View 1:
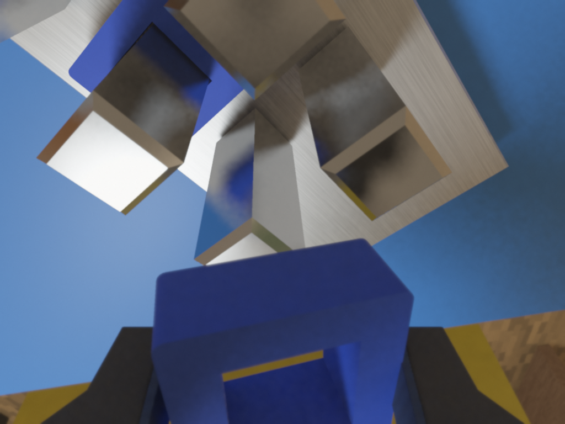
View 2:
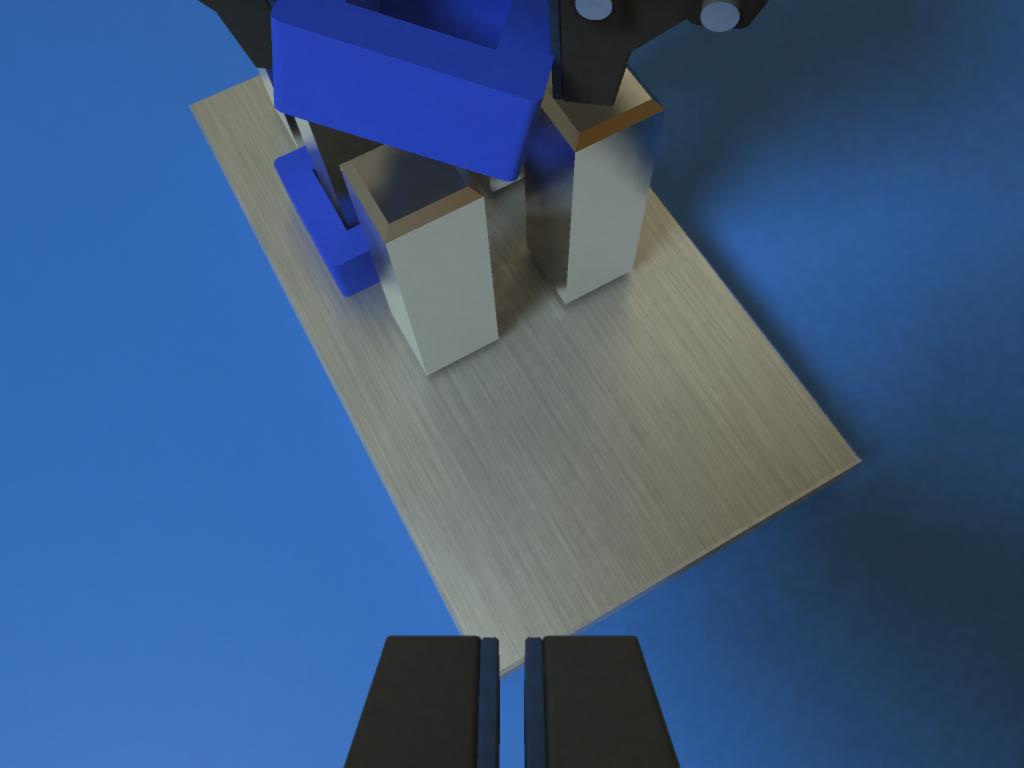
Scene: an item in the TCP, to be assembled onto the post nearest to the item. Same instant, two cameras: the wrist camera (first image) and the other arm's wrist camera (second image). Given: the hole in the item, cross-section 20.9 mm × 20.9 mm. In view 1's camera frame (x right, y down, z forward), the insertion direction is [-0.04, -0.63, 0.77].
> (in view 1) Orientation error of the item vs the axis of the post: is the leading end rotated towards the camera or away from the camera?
away

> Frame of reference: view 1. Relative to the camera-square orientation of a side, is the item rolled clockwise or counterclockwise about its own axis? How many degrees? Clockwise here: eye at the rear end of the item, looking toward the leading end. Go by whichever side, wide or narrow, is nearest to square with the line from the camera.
clockwise, 10°

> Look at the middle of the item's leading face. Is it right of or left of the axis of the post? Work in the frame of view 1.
right

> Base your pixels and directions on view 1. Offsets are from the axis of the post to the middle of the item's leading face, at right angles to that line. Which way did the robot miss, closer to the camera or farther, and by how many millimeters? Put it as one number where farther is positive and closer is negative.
-5 mm

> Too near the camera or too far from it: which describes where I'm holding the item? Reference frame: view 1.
Too near the camera.
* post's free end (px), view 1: (250, 266)
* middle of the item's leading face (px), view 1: (272, 332)
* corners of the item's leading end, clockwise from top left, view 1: (153, 272), (368, 235), (355, 373), (189, 416)
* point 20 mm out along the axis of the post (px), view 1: (248, 341)
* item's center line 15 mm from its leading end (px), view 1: (294, 402)
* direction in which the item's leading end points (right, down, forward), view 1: [-0.25, -0.46, 0.85]
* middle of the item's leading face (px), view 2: (425, 72)
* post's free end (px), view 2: (408, 173)
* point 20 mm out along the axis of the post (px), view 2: (390, 93)
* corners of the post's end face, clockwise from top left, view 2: (351, 161), (428, 125), (467, 186), (388, 224)
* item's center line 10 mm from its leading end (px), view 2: (434, 15)
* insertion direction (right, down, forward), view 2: [0.03, 0.39, 0.92]
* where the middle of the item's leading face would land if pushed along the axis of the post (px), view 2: (440, 158)
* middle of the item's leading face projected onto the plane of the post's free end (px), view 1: (270, 253)
